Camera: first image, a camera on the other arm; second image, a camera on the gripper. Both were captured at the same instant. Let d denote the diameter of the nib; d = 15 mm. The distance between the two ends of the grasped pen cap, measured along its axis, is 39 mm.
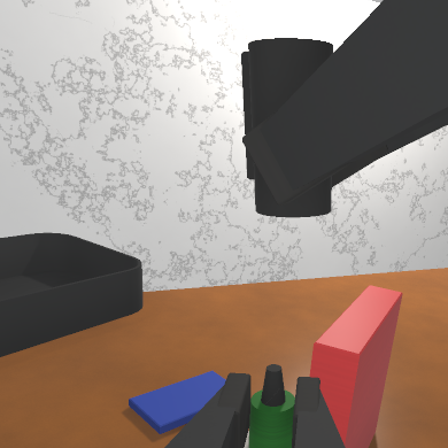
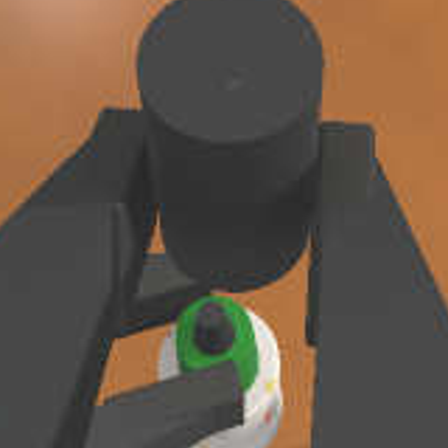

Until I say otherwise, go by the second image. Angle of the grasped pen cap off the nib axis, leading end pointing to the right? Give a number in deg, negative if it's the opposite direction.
-2
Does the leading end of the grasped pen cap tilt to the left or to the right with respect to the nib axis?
left
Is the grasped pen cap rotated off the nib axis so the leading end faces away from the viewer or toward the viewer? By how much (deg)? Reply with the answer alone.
3° toward
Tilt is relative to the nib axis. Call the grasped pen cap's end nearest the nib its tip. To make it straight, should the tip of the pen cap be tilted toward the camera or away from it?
The tip should be tilted 3° away from the camera.
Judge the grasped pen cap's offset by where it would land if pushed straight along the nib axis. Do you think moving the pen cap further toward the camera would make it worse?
Yes
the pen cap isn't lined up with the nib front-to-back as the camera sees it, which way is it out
forward, toward the camera
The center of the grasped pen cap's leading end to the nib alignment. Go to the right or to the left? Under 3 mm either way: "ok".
left
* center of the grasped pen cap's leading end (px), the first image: (293, 211)
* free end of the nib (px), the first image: (273, 367)
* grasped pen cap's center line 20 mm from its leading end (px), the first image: (292, 130)
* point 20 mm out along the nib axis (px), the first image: (275, 304)
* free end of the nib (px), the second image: (210, 313)
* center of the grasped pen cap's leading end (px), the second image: (236, 221)
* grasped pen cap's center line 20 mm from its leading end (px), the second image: (233, 146)
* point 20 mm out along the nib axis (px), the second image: (203, 270)
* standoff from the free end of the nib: 45 mm
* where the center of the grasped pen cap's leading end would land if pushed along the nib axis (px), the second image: (246, 327)
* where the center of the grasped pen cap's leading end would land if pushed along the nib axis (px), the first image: (288, 360)
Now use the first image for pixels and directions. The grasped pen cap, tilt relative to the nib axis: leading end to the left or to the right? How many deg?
3° right
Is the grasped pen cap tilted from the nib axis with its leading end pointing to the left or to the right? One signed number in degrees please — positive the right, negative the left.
3
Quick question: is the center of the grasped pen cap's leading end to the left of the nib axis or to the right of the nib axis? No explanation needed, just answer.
right
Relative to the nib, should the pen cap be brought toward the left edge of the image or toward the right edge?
It should be brought toward the left edge.
